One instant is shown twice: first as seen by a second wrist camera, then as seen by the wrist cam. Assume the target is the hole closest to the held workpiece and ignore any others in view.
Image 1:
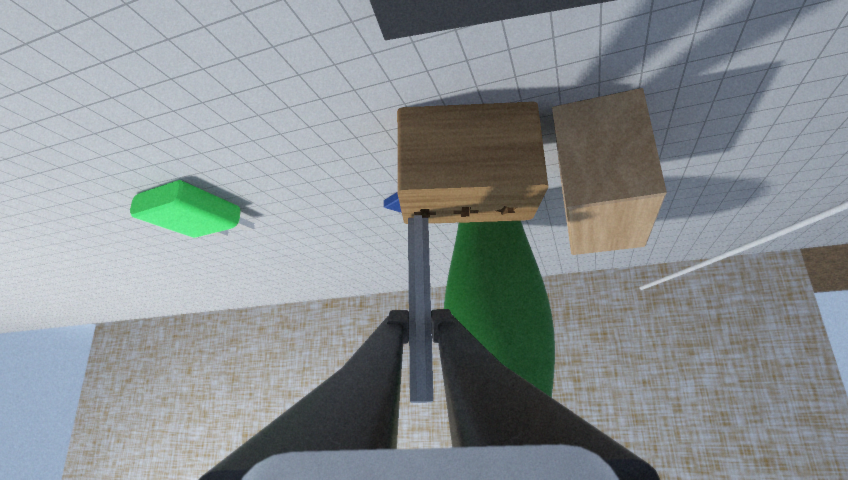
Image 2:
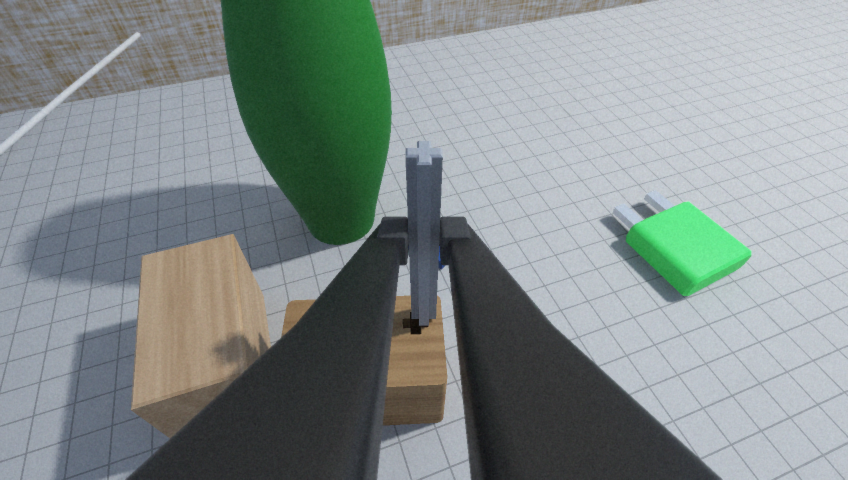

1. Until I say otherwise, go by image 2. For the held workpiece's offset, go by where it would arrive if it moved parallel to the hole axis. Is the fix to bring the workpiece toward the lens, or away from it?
Toward the lens, 2.2 mm.
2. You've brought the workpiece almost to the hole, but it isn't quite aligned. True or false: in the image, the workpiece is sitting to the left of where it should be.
False
